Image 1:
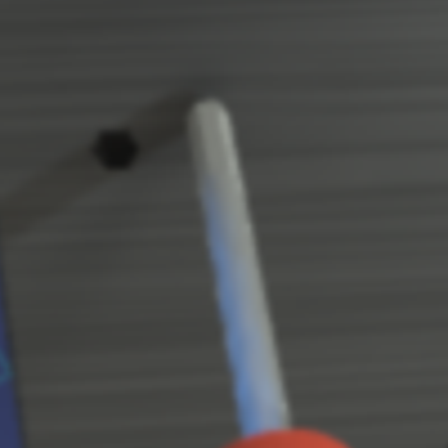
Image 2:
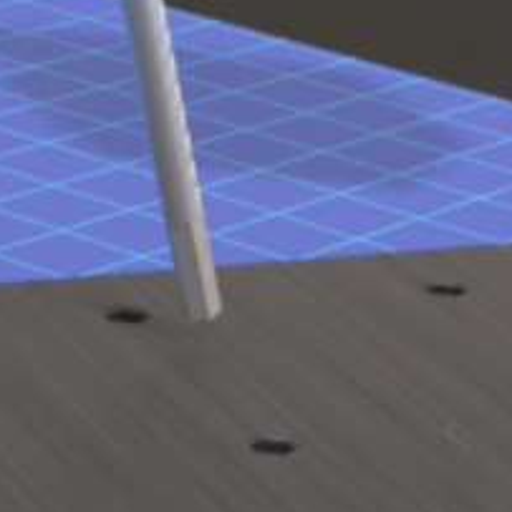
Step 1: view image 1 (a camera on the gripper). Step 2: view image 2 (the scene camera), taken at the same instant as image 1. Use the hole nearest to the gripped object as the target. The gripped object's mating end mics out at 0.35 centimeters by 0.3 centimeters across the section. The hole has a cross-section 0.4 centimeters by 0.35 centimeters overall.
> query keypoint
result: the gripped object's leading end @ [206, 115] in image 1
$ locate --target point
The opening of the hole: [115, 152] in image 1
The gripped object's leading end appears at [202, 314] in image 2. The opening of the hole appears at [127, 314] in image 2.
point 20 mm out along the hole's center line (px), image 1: [116, 248]
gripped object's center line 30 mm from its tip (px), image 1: [252, 357]
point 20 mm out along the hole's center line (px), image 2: [137, 101]
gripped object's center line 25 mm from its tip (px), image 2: [152, 59]
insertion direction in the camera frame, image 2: [-0.08, 0.92, 0.37]
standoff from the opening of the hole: 2.6 mm
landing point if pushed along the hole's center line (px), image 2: [201, 341]
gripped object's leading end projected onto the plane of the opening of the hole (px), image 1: [205, 105]

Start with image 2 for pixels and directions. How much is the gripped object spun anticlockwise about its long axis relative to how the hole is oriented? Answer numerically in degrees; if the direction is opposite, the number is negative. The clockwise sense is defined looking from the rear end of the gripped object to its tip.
0

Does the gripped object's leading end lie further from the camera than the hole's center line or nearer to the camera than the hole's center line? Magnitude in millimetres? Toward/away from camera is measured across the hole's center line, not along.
nearer, 5.9 mm

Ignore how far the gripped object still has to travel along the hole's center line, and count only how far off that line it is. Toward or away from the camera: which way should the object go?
Away from the camera

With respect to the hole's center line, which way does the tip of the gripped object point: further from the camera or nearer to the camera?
further

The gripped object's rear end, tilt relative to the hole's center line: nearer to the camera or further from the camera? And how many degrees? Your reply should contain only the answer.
nearer, 9°

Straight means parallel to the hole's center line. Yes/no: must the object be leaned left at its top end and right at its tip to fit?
no

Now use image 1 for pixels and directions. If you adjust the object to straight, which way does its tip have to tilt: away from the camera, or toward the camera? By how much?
Away from the camera, 16 degrees

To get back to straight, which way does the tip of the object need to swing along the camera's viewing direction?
Away from the camera
